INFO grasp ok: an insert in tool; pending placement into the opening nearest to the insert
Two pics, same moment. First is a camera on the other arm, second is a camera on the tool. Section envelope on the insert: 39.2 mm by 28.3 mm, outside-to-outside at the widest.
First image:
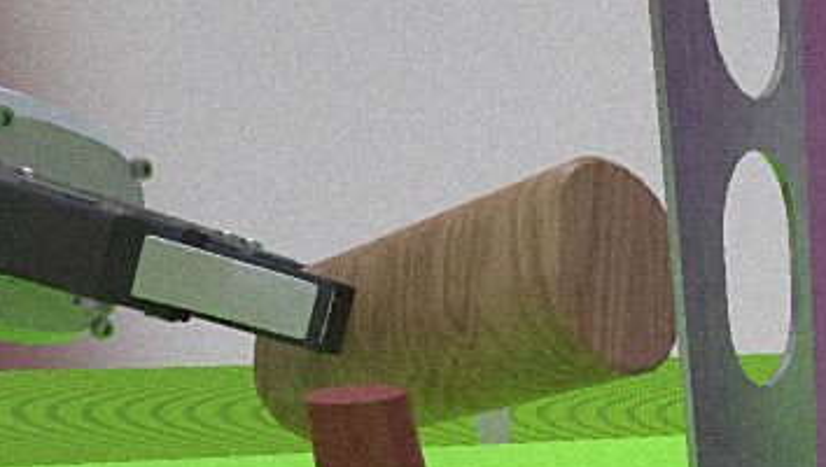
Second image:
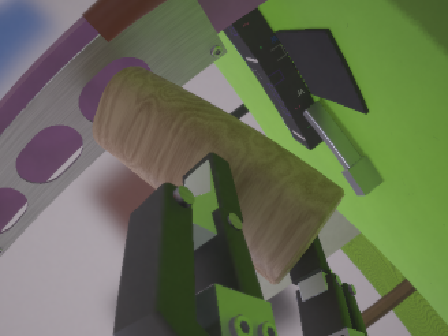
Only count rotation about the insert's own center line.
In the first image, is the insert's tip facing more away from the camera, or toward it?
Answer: Toward

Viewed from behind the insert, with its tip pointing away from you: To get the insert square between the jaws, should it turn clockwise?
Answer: Yes

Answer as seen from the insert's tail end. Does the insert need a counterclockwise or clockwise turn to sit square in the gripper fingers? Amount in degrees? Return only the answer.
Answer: Clockwise, 16°

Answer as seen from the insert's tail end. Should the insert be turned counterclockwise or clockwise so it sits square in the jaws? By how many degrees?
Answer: Clockwise, 16°
